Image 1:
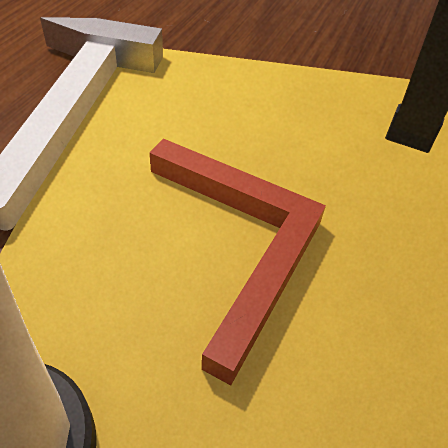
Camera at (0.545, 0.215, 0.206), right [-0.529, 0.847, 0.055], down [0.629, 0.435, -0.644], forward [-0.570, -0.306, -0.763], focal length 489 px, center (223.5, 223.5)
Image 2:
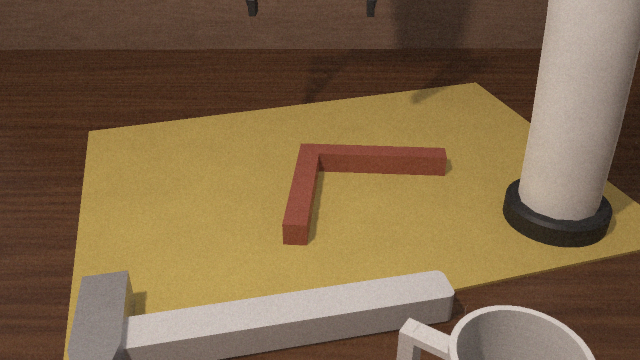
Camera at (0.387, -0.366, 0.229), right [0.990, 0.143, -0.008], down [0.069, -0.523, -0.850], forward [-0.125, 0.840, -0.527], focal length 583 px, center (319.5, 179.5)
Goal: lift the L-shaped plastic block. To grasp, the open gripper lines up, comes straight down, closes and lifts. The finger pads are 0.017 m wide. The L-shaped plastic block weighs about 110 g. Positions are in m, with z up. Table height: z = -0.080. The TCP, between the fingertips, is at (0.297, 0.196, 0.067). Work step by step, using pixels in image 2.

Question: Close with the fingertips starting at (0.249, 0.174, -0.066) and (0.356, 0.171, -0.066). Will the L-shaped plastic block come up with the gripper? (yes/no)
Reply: Open fingertips: (266, 141) and (365, 149)
Their height above the table: 0.014 m
Way in: a finger hits the L-shaped plastic block at (372, 145).
Answer: no
